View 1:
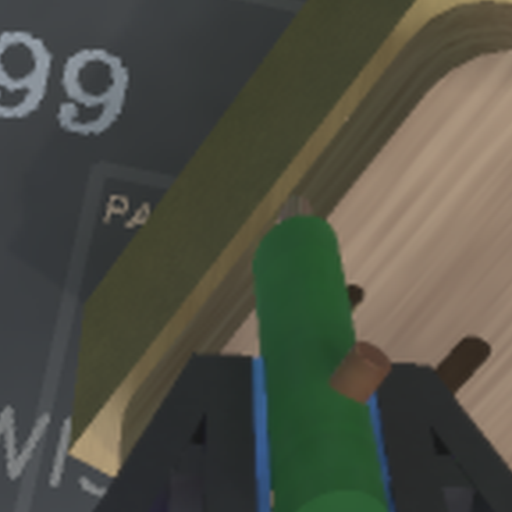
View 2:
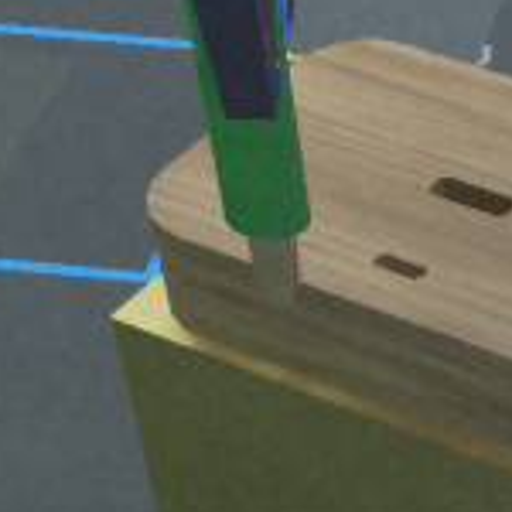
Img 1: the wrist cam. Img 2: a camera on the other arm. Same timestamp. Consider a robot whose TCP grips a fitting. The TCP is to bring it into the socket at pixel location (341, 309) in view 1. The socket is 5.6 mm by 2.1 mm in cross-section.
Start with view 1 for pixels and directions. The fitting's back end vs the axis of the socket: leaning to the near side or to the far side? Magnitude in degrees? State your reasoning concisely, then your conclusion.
Tip at (288, 205)
30 mm back along its center line: (313, 391)
If it were straight, that would be at (313, 391)
The difference has a component of 0.0 px to the far side
At about 11.31 px/mm, that's 0.0 / 11.31 = 0.0 mm
Its back end leans asin(0.0 / 30) = 0° that way
Answer: 0°
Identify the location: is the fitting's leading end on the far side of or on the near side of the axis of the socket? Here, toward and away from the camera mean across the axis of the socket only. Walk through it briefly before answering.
View 1: tip at (288, 205), socket at (341, 309)
View 2: tip at (281, 300), socket at (400, 265)
Let g be the gap along the axis, d the offset away from view 1's camera, and s the offset to the right in view 1
s ≈ -3.3 mm
In view 1 it looks -10.1 mm out along the axis: 0.52 g + 0.85 d + 0.02 s = -10.1
In view 2 it looks -2.3 mm out along the axis: 0.8 g + 0.06 d + 0.59 s = -2.3
Solving: g = 0.5 mm, d = -12.1 mm
Answer: Near side
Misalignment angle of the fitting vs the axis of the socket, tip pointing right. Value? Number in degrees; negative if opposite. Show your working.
Tip at (288, 205)
30 mm back along its center line: (313, 391)
If it were straight, that would be at (313, 391)
The difference has a component of 0.0 px left
At about 13.66 px/mm, that's 0.0 / 13.66 = 0.0 mm
Its back end leans asin(0.0 / 30) = 0° that way
Answer: 0
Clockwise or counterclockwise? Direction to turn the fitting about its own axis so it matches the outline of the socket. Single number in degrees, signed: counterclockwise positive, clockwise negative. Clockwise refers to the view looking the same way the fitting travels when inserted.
-5
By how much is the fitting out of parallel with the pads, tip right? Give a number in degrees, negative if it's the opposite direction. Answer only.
-1
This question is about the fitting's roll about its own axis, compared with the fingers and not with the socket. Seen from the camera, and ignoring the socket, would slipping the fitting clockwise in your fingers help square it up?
No
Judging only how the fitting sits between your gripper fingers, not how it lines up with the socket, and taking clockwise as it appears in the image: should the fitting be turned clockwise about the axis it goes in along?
No
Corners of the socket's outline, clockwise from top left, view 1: (350, 282), (368, 293), (332, 335), (315, 325)
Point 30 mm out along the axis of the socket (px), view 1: (376, 508)
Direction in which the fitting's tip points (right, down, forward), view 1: [-0.02, -0.50, 0.86]
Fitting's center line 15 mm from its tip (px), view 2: (259, 169)
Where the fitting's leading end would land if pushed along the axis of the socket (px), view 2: (282, 305)
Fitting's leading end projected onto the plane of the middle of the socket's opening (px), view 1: (288, 202)
